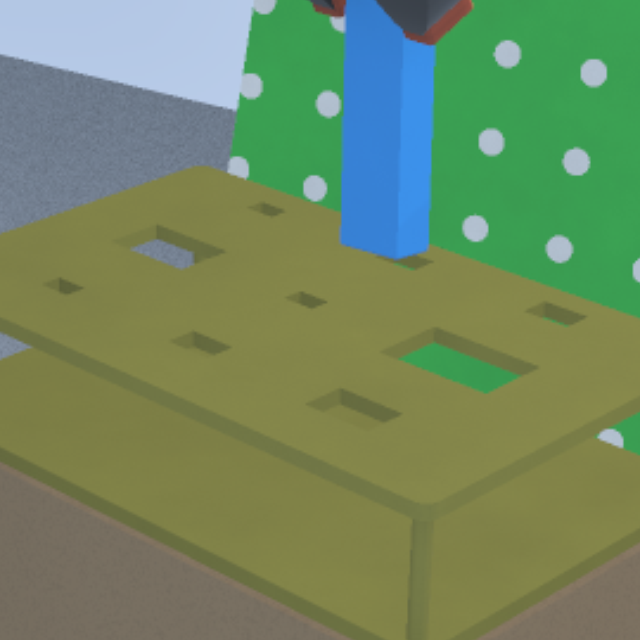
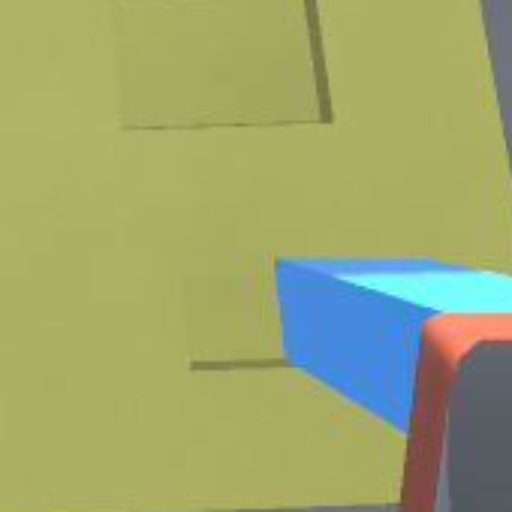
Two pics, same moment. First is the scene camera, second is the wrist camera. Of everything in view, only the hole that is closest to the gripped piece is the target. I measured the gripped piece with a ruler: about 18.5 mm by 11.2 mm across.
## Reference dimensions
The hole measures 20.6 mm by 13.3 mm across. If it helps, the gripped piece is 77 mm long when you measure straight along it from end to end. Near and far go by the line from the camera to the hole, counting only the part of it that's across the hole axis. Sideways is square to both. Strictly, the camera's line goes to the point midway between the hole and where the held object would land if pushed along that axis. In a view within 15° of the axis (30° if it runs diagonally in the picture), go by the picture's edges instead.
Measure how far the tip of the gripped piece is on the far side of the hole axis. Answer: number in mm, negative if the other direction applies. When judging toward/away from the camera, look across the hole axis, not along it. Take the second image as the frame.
-6.6

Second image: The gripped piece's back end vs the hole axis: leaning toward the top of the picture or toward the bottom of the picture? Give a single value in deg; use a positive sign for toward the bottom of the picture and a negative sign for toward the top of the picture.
-2

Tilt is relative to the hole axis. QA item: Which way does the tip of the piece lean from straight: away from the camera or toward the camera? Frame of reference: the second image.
The tip leans 7° away from the camera.

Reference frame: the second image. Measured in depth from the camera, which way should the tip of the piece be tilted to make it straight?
Toward the camera

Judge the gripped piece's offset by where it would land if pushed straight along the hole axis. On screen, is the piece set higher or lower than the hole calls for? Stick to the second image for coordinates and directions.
higher
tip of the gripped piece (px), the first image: x=384, y=248
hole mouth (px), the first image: x=353, y=409
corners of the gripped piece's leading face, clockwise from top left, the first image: x=343, y=245, x=371, y=237, x=424, y=251, x=396, y=259
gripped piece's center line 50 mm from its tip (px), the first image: x=389, y=44
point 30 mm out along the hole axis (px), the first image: x=357, y=297
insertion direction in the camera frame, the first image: [0.00, 0.91, 0.42]
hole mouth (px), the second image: x=251, y=322
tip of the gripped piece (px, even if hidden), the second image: x=356, y=308
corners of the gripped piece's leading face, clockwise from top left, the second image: x=277, y=261, x=424, y=263, x=439, y=356, x=288, y=353
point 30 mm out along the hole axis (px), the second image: x=344, y=382
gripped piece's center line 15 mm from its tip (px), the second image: x=413, y=329
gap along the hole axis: 39.2 mm
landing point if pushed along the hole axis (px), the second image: x=233, y=249
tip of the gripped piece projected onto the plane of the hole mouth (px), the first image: x=378, y=393
